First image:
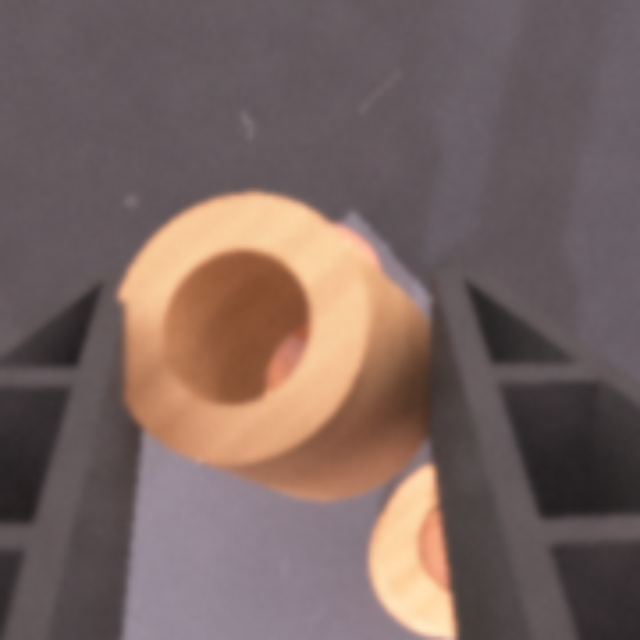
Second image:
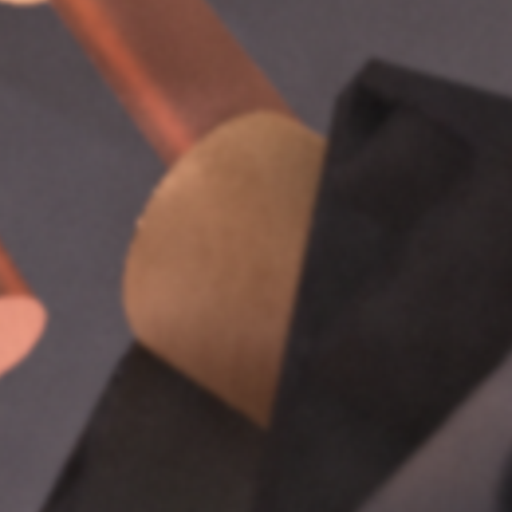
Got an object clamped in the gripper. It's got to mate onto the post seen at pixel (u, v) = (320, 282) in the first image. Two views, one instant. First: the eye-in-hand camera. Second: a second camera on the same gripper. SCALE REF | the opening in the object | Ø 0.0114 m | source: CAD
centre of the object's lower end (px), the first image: (329, 384)
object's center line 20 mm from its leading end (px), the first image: (237, 328)
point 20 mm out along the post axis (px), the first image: (326, 212)
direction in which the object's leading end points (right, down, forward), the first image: [0.28, 0.31, 0.91]
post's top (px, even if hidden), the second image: (277, 202)
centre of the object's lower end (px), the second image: (219, 234)
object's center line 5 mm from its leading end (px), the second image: (269, 264)
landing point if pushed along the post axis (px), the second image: (195, 200)
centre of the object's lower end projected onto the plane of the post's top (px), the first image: (328, 392)

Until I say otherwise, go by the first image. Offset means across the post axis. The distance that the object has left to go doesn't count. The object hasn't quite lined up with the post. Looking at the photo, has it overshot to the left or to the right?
It has overshot to the right.

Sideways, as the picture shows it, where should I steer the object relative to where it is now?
Further left

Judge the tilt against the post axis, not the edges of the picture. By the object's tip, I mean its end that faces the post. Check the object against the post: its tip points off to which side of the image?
Right

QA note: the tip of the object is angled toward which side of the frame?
Right

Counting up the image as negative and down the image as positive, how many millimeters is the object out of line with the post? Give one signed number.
+10 mm

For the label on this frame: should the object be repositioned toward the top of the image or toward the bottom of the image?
Top
